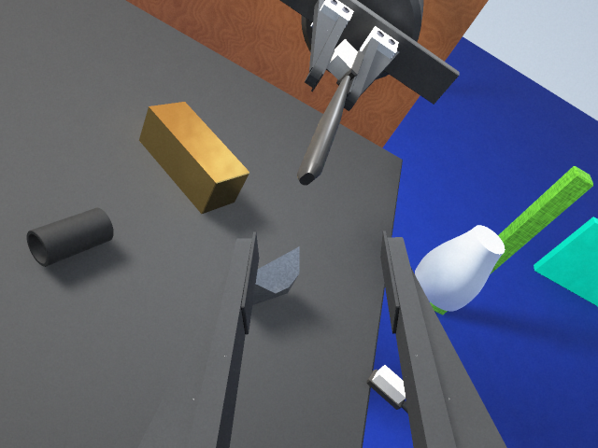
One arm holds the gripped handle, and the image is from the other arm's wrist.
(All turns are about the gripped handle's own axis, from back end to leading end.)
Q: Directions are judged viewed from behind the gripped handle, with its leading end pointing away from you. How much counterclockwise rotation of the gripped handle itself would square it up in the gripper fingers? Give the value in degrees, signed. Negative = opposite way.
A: -12
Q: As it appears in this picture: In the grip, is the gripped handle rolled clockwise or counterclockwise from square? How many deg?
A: 12° clockwise
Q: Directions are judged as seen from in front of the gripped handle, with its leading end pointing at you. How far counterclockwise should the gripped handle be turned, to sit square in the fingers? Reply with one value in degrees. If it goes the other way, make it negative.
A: 12
